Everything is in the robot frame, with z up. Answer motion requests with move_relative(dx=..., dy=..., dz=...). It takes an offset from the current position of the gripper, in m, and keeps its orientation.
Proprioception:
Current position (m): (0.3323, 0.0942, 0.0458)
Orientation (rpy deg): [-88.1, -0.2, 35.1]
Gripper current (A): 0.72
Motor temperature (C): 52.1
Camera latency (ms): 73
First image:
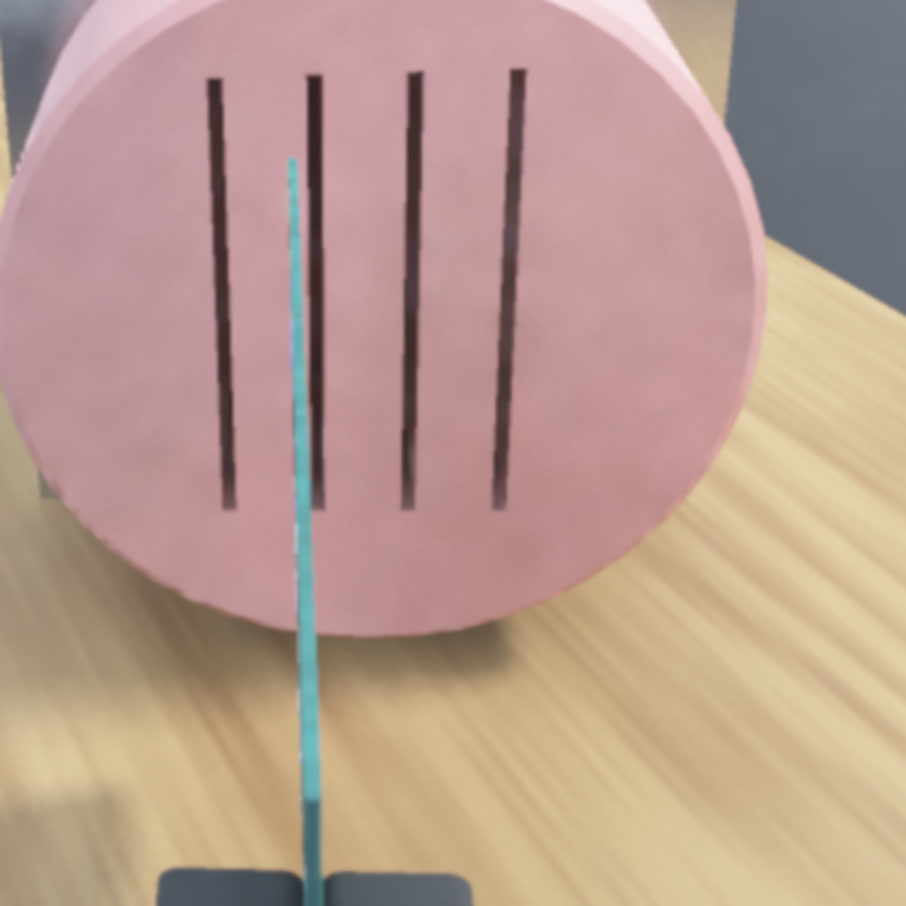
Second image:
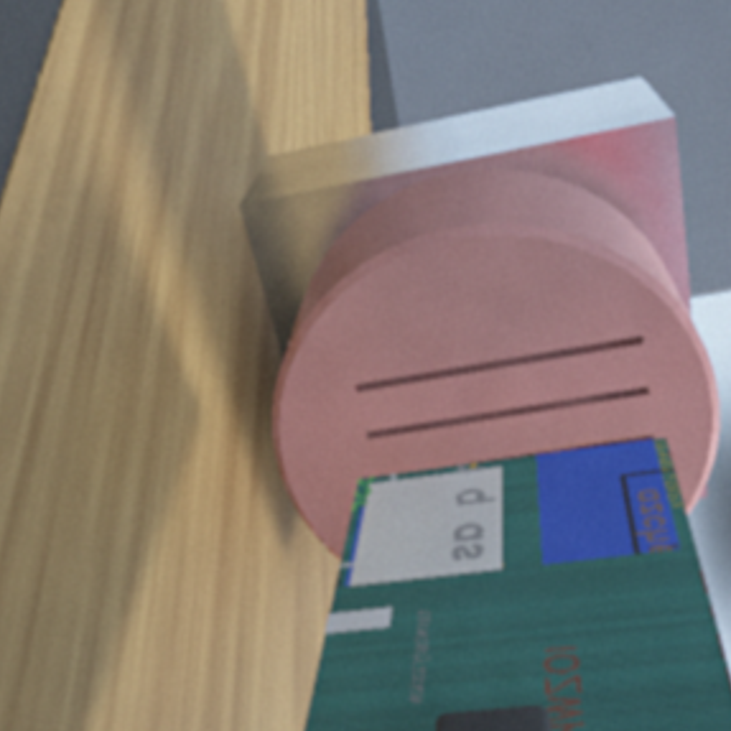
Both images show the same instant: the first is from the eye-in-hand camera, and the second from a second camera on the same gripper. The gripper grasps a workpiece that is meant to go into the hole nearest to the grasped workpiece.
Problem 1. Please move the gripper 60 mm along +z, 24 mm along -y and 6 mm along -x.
move_relative(dx=-0.0060, dy=-0.0240, dz=0.0600)
